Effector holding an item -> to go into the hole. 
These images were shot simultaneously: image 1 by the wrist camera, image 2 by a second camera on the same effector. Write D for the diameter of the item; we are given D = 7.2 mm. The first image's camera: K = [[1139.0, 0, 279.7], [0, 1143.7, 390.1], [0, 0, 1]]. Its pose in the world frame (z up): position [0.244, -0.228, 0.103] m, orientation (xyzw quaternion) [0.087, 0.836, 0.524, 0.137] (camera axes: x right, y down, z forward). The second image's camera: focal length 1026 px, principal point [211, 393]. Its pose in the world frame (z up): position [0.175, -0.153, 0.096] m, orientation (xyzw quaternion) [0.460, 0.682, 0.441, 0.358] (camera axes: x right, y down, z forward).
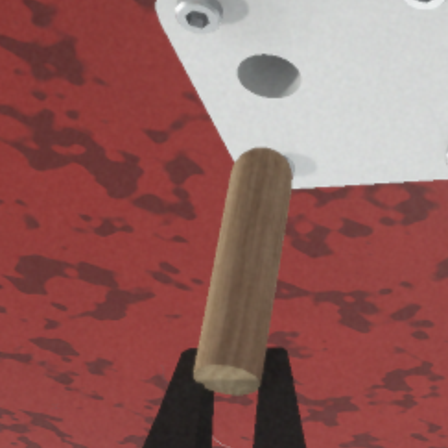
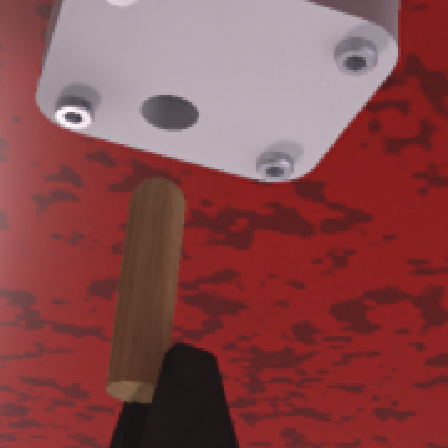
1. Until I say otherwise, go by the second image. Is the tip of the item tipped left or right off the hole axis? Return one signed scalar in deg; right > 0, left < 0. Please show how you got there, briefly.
Tip at [160, 182]
20 mm back along its center line: [143, 321]
If it were straight, that would be at [143, 321]
The difference has a component of 0.0 px left
At about 8.15 px/mm, that's 0.0 / 8.15 = 0.0 mm
Its rear end leans asin(0.0 / 20) = 0° that way
=> 0

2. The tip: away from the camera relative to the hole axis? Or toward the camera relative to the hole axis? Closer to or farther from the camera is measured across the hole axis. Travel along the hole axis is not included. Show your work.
The second image: tip at [160, 182], hole at [169, 113]
The first image: tip at [266, 153], hole at [269, 76]
Let g be the gap along the axis, d the offset away from the second image's camera, and s the offset to the right in the second image
s ≈ -0.2 mm
In the second image it looks 8.8 mm out along the axis: 0.81 g + 0.58 d = 8.8
In the first image it looks 1.2 mm across the axis (right is positive): -0.8 d + 0.6 s = 1.2
Solving: g = 12.0 mm, d = -1.6 mm
=> Toward
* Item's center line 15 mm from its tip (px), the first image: [246, 264]
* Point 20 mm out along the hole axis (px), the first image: [244, 215]
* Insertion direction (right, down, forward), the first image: [0.14, -0.90, 0.41]
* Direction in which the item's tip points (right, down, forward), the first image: [0.14, -0.90, 0.41]
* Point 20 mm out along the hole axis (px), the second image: [154, 242]
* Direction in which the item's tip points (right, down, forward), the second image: [0.08, -0.93, 0.35]
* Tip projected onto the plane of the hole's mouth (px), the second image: [169, 105]
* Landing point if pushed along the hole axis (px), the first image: [280, 72]

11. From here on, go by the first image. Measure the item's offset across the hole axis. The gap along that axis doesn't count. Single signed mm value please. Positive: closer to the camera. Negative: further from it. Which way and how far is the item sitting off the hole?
1.1

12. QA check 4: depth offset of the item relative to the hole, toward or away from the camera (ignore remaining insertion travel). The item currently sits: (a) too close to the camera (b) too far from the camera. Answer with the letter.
a
